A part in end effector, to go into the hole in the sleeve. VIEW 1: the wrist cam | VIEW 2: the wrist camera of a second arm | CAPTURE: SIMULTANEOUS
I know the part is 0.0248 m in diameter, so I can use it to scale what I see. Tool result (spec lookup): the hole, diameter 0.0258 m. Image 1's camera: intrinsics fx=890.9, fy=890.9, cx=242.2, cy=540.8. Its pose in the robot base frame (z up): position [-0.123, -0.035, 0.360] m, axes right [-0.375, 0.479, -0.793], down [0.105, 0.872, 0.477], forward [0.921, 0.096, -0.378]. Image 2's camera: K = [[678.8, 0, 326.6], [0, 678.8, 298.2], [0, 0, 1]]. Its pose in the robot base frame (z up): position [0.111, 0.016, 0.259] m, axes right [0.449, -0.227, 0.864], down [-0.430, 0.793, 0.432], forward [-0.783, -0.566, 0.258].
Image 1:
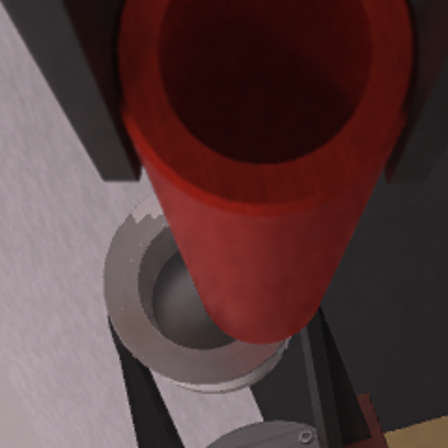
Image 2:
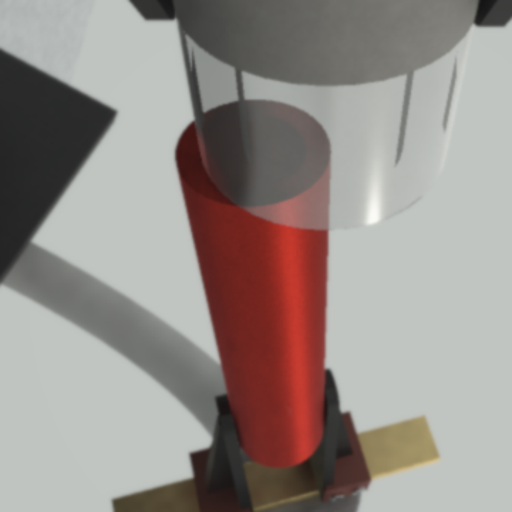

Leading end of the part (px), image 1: (261, 280)
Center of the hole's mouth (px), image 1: (203, 283)
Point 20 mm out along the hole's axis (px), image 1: (195, 263)
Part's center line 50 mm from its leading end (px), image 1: (262, 218)
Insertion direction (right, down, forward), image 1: [0.02, -0.12, 0.99]
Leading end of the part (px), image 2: (253, 149)
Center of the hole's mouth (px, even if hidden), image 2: (323, 138)
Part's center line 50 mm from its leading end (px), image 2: (269, 322)
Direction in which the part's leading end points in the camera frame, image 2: [0.02, -0.58, -0.82]
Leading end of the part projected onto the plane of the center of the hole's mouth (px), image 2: (253, 148)
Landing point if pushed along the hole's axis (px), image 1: (261, 280)

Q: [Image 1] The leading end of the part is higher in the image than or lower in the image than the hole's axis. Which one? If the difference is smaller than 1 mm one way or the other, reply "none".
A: none

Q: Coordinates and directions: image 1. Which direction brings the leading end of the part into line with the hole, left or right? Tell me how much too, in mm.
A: Left, 11.4 mm

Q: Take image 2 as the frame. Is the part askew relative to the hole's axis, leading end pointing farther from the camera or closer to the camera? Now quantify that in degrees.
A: 0.0°
